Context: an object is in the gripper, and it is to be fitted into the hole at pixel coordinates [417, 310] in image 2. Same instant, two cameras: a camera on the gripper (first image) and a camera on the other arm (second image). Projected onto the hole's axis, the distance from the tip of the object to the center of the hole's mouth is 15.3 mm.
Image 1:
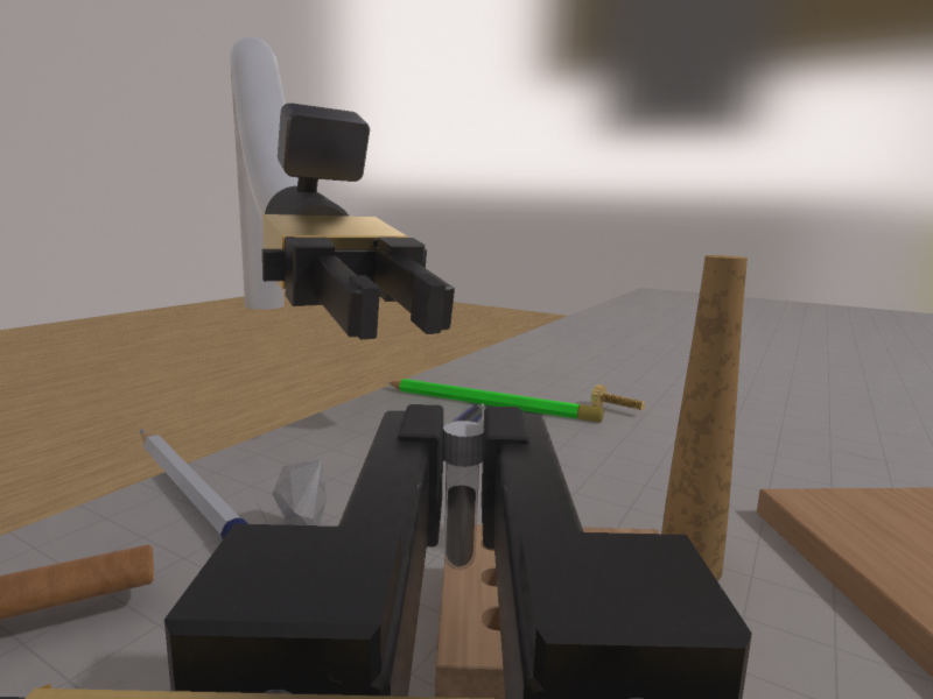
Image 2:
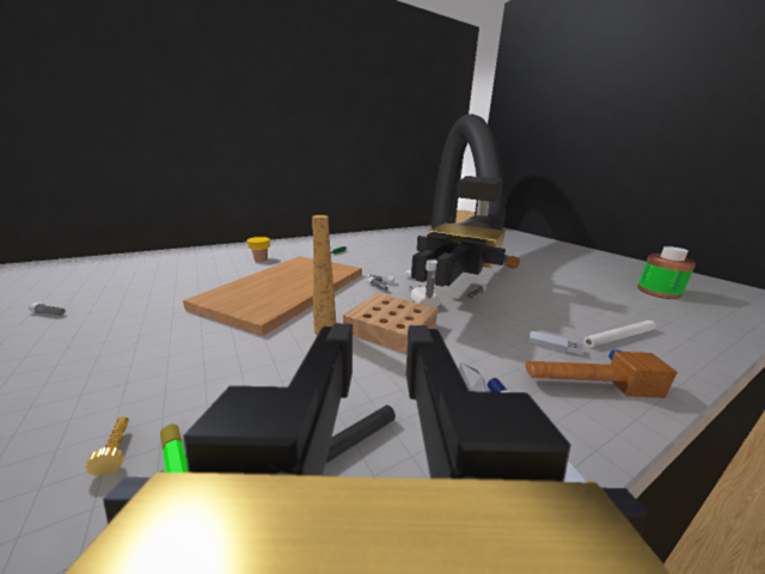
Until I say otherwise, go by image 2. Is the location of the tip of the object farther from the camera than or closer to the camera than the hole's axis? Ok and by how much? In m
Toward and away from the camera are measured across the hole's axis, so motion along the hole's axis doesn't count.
0.002 m closer
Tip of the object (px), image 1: [459, 567]
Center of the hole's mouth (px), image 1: [497, 617]
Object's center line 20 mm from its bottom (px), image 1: [461, 493]
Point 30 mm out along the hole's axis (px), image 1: [502, 511]
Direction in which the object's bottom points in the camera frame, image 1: [-0.04, 0.98, 0.21]
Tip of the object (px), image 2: [429, 298]
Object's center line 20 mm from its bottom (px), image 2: [430, 278]
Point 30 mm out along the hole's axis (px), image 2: [419, 282]
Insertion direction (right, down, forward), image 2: [-0.03, 0.92, 0.38]
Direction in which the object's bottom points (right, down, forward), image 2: [-0.02, 0.93, 0.38]
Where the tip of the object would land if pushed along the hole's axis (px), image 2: [427, 313]
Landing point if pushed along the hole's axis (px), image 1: [457, 620]

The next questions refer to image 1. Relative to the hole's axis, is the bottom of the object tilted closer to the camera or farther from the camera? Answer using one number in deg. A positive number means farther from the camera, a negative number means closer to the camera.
0
